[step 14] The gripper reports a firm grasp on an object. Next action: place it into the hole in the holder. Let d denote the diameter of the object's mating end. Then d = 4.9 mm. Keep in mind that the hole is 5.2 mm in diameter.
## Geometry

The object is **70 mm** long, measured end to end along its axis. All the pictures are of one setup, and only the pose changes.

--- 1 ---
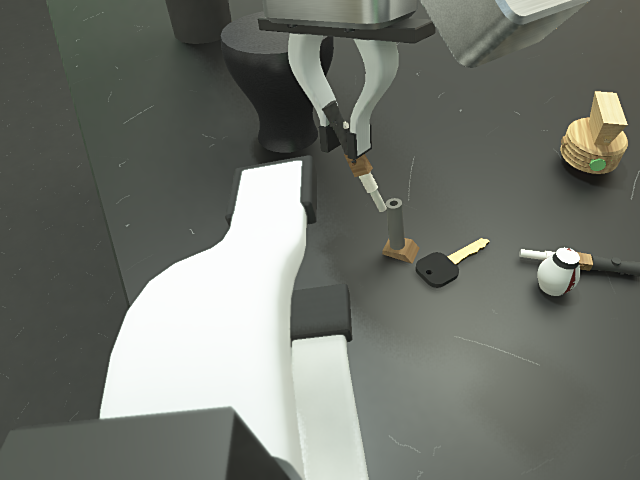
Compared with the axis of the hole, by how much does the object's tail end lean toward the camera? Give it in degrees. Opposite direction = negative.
-13
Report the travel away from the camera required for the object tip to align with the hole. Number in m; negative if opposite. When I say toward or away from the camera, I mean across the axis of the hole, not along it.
0.008
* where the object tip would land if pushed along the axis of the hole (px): (383, 212)

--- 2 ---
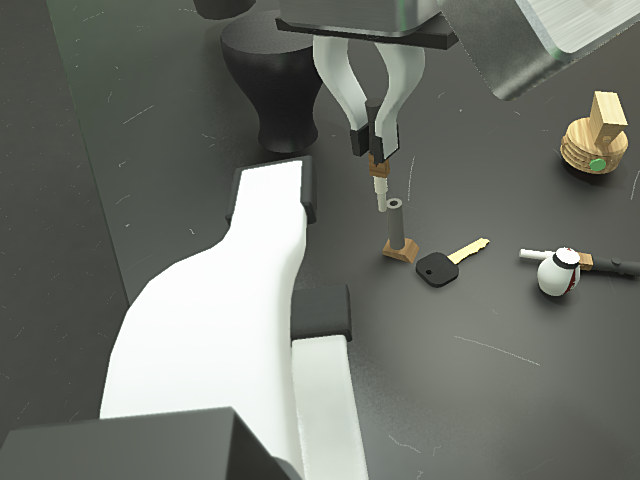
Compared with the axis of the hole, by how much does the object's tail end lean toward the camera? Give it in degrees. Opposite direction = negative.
2
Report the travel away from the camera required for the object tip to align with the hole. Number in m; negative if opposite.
0.009
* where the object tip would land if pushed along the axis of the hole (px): (383, 213)

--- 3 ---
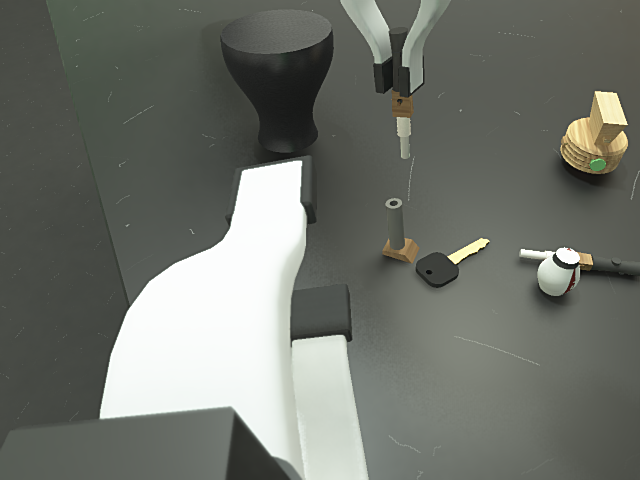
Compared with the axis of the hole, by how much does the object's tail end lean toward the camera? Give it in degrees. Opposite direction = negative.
0
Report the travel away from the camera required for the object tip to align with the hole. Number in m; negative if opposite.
-0.005
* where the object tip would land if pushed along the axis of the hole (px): (407, 197)

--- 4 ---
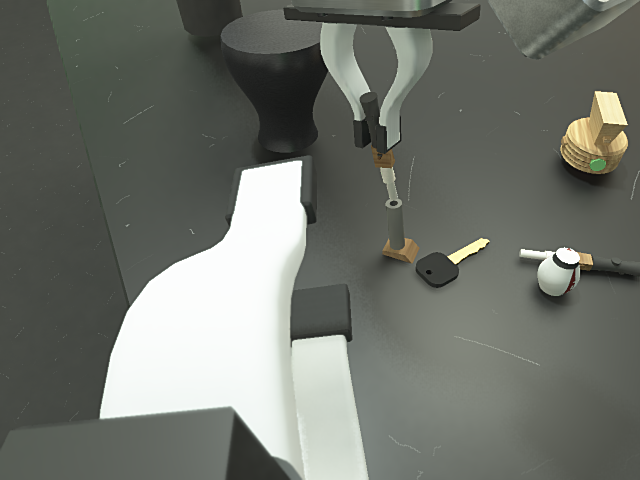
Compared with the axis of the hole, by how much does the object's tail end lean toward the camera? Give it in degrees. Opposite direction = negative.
6
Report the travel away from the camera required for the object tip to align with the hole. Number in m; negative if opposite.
0.001
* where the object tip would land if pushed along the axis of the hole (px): (394, 204)

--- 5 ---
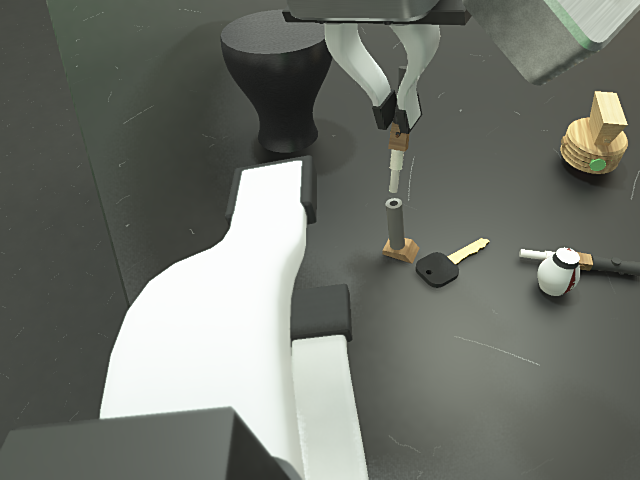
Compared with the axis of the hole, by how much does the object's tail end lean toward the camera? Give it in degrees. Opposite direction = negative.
-12
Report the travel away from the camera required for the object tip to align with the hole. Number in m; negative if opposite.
0.001
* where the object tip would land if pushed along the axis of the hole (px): (394, 204)

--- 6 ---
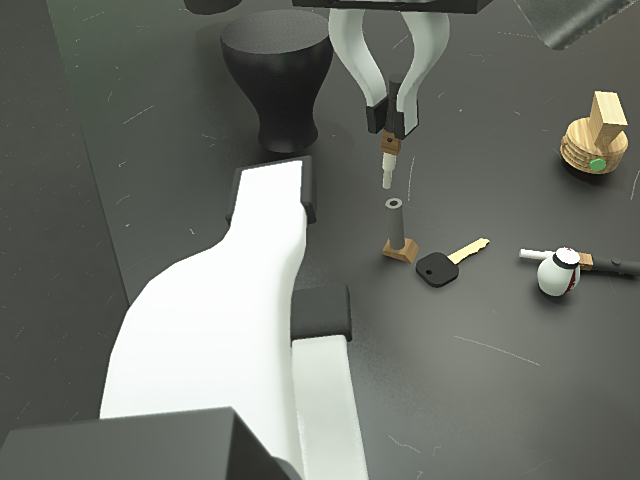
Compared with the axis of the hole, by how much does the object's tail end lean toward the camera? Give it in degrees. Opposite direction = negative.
6
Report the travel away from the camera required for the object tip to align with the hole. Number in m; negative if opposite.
-0.002
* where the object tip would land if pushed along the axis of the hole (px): (388, 201)

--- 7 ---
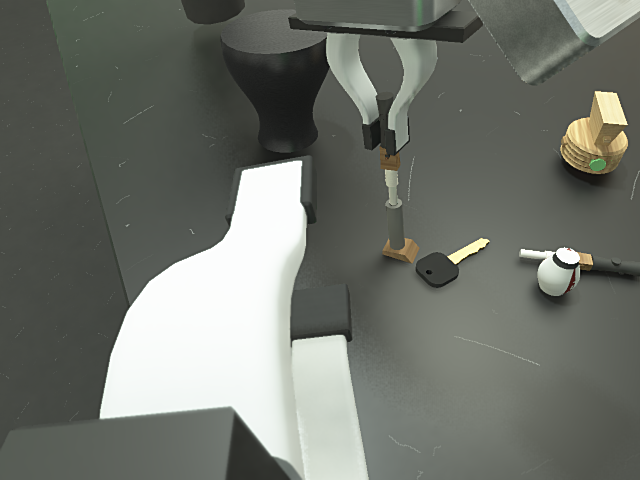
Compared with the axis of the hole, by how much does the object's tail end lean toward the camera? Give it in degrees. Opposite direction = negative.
0
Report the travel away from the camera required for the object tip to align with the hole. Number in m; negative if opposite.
0.000
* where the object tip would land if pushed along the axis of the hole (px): (393, 203)

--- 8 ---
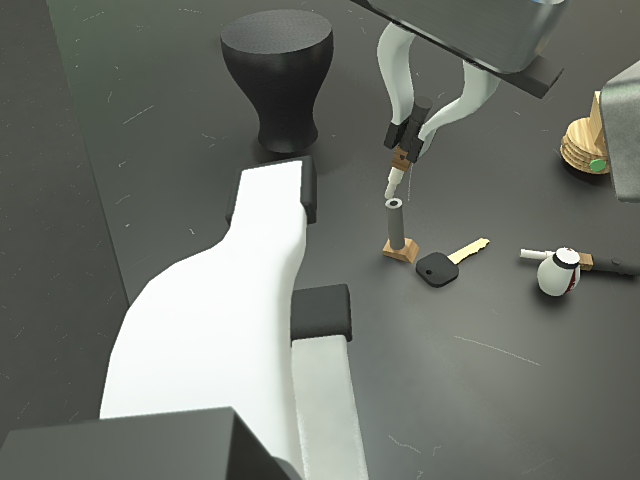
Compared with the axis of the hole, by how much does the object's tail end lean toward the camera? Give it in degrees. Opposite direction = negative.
13
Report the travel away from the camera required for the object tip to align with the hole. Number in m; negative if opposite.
0.000
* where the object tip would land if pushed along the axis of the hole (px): (389, 204)
